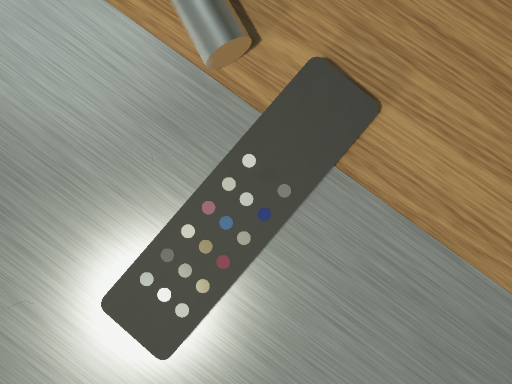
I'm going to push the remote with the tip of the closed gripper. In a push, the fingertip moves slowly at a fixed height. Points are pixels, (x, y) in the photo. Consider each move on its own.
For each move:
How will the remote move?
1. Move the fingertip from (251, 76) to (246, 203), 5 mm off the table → It slides, and turns clockwise by about 20° (seen from above).
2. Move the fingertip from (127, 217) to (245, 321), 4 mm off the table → It slides, and turns counterclockwise by about 40° (seen from above).
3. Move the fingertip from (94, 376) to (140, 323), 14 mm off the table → It slides along with almost no turn.
